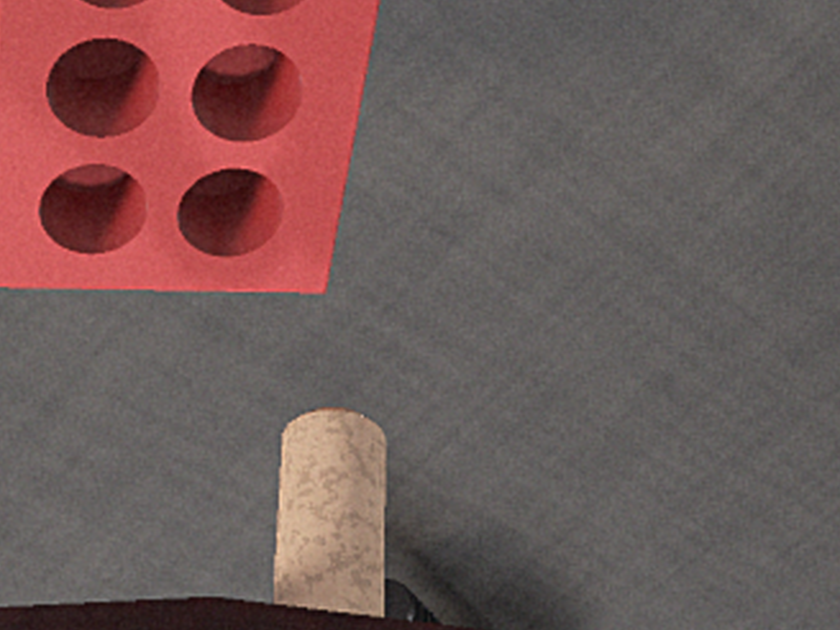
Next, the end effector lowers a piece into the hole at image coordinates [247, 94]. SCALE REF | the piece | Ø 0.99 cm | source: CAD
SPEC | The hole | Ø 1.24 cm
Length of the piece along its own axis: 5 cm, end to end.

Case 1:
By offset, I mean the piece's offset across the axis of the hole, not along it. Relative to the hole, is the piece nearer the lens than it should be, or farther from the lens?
Farther

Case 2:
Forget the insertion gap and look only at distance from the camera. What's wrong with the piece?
Too far from the camera.

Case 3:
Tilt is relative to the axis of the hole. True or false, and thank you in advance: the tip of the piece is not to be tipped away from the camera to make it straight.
False

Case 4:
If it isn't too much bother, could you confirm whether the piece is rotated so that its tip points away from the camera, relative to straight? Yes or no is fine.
No

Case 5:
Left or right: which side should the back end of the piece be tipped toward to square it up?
Right

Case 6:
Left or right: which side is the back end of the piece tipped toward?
Left

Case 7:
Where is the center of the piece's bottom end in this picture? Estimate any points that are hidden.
(334, 427)

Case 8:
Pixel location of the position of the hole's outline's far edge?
(259, 140)

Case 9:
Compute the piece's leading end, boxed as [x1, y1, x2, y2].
[299, 406, 369, 447]

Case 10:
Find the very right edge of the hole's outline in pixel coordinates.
(301, 79)

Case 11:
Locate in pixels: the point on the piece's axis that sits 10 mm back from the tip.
(331, 516)

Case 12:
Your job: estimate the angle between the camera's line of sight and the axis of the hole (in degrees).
31 degrees

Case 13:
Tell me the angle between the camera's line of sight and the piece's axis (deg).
55 degrees

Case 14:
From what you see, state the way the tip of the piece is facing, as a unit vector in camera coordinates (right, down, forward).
[0.08, -0.75, 0.65]

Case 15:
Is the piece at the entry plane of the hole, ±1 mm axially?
No

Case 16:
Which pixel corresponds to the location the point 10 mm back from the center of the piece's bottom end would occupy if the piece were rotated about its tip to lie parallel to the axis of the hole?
(353, 499)

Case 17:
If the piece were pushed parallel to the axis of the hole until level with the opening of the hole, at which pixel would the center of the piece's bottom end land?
(277, 216)
